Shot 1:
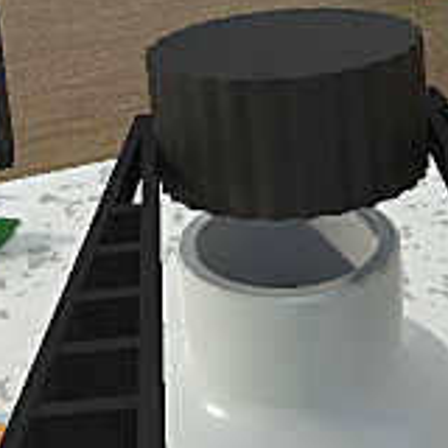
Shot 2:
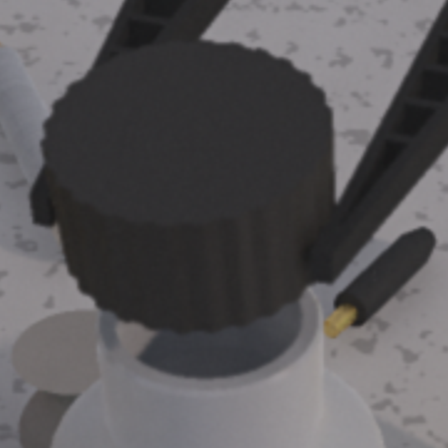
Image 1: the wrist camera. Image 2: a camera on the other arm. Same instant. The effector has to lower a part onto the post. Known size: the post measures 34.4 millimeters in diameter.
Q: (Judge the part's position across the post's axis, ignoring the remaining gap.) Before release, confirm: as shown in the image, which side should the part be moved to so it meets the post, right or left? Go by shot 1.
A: Left
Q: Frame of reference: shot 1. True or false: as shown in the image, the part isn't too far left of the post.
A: True
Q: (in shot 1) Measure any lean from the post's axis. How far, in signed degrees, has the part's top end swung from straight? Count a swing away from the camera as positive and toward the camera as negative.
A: +6°
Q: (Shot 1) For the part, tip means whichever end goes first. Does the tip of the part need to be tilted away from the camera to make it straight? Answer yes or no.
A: yes
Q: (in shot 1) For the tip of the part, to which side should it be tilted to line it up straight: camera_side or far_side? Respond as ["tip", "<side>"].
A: ["tip", "far_side"]
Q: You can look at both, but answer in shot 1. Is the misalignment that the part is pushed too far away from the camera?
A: No
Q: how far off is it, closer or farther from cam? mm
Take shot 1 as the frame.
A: closer, 2.1 mm
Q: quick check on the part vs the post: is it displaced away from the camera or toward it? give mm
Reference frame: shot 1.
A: toward the camera, 2.1 mm
